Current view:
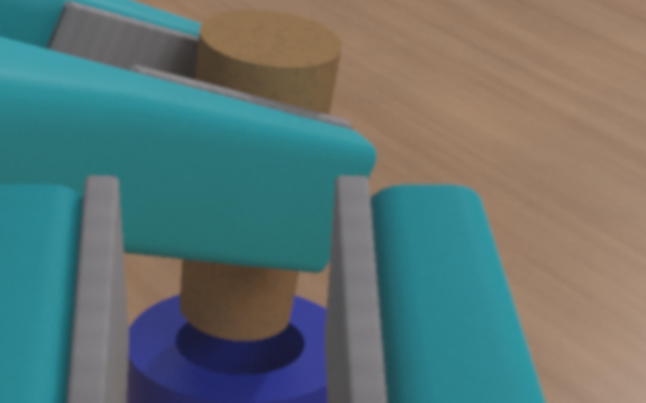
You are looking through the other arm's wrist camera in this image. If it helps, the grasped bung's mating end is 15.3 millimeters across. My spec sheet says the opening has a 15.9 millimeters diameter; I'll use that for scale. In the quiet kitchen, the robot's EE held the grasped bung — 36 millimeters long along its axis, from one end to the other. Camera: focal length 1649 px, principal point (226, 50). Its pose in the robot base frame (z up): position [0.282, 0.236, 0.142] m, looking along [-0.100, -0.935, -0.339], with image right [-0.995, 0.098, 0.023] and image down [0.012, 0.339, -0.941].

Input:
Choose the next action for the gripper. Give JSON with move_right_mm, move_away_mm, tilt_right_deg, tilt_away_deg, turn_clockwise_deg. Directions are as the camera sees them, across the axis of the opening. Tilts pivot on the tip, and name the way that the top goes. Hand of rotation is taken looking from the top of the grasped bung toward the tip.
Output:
{"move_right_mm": 0.7, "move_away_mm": -0.3, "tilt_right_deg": -5, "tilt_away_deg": 3, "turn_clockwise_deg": 0}
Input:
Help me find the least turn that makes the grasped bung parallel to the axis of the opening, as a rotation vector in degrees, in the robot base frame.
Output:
[4, 5, 0]
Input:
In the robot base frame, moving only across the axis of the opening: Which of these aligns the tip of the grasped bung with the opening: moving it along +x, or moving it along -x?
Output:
-x
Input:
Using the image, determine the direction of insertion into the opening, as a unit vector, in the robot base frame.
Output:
[0.00, 0.00, -1.00]
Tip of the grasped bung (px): (234, 309)
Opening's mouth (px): (240, 341)
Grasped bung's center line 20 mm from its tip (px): (254, 163)
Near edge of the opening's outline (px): (239, 375)
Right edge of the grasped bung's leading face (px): (290, 314)
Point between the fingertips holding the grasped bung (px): (284, 150)
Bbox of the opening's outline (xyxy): [175, 309, 304, 374]
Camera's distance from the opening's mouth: 20.5 cm
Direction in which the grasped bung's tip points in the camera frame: [-0.11, 0.91, 0.39]
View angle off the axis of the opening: 60 degrees
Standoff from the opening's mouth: 4.3 mm
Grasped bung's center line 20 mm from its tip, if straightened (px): (239, 157)
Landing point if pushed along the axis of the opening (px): (234, 339)
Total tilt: 6 degrees
